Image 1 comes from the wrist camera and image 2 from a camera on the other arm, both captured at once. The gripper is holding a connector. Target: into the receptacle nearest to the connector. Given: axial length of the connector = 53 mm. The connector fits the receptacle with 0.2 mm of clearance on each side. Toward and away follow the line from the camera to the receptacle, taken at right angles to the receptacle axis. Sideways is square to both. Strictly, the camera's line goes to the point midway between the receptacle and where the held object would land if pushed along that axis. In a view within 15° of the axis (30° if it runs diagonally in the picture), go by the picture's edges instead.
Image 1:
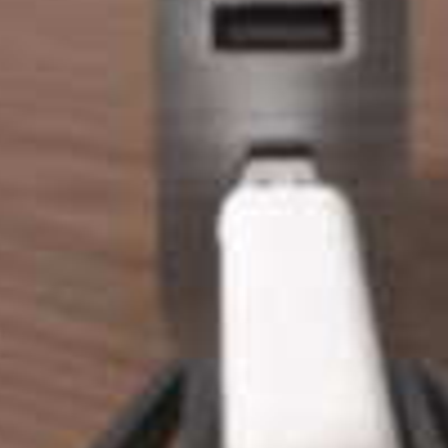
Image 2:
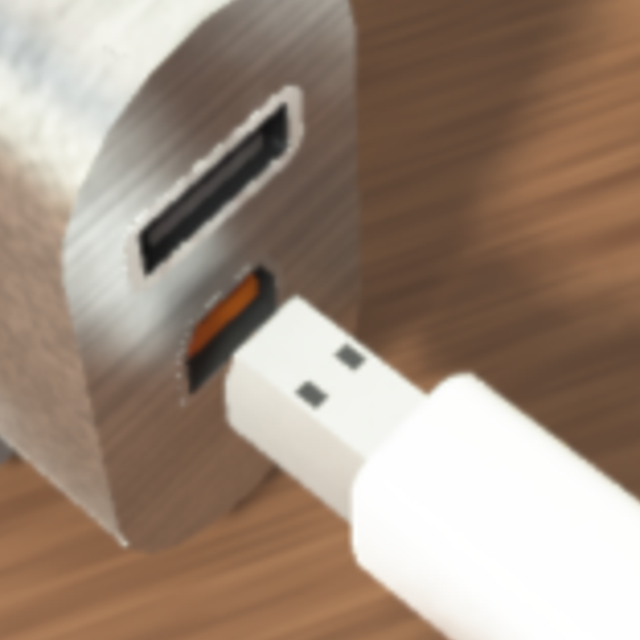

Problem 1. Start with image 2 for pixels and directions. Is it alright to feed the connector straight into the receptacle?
Yes. It's lined up and straight, so push it straight in.
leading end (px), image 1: (280, 196)
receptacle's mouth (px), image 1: (279, 182)
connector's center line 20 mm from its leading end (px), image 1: (291, 302)
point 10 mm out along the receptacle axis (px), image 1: (284, 229)
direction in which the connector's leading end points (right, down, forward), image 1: [0.02, -0.19, 0.98]
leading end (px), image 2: (266, 352)
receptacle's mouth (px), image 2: (231, 324)
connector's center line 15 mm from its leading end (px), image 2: (445, 494)
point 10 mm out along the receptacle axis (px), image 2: (346, 415)
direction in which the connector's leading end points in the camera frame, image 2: [-0.74, -0.52, 0.43]
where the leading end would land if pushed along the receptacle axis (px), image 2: (230, 324)
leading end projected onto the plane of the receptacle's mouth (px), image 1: (278, 182)
